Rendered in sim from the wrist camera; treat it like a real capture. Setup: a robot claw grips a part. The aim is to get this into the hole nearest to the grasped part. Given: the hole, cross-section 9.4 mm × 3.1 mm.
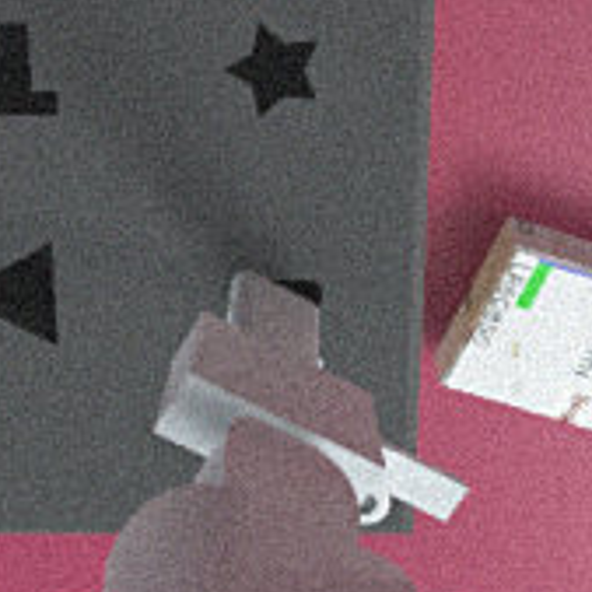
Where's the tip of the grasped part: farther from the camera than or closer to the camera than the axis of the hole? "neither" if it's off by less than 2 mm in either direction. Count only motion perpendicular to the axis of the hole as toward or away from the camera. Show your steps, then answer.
Tip at (274, 297), hole at (274, 295)
Gap along the axis ≈ 0.3 mm
Pushed straight in, it lands at (274, 296)
Its miss has a component of 1.3 px farther from the camera
Scale that way ≈ 9.34 px/mm
Offset = 1.3 / 9.34 = 0.1 mm
Final answer: neither
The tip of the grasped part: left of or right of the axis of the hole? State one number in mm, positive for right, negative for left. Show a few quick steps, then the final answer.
Tip at (274, 297), hole at (274, 295)
Gap along the axis ≈ 0.3 mm
Pushed straight in, it lands at (274, 296)
Its miss has a component of 0.4 px right
Scale that way ≈ 10.29 px/mm
Offset = 0.4 / 10.29 = 0.0 mm
Final answer: 0.0
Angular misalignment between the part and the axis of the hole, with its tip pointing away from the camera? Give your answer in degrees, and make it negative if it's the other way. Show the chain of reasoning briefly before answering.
If it were straight, the part would be seen about 25° from end-on
It's seen about 28° from end-on
Its rear end leans 28 - 25 = 3° farther from the camera, so its tip points closer to the camera
Final answer: -3
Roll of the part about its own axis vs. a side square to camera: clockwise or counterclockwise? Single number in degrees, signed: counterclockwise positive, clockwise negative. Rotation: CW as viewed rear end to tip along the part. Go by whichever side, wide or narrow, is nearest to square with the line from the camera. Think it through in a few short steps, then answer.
Across its tip, its midline runs from (235, 277) to (313, 317)
Square to the camera, that would run from (230, 296) to (319, 298)
So it's rolled about 28° clockwise
Final answer: -28
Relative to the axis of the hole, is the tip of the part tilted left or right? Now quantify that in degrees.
1° right
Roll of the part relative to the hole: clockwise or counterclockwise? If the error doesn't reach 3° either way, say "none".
clockwise
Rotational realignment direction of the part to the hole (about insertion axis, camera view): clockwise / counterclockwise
counterclockwise
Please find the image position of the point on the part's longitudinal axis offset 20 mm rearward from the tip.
(271, 405)
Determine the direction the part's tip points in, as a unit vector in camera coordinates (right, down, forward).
[0.01, -0.44, 0.90]
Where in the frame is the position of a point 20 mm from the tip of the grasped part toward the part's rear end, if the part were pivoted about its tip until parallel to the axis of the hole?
(275, 395)
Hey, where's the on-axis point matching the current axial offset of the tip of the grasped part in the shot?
(274, 296)
